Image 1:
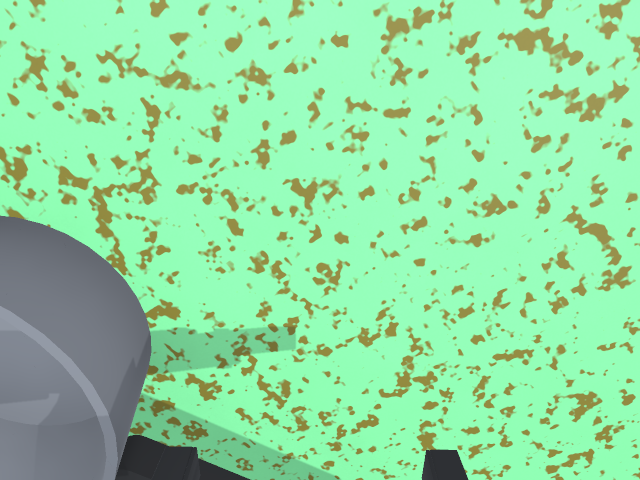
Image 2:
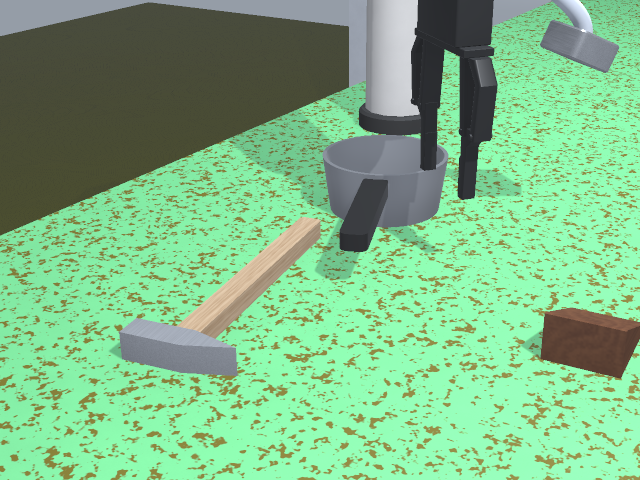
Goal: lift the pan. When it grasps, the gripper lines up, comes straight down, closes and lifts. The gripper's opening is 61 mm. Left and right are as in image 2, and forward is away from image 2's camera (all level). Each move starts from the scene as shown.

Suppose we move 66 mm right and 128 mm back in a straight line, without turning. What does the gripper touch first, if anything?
Nothing

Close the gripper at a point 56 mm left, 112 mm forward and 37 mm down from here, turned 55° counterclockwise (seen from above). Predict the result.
A finger hits the pan on the way in.
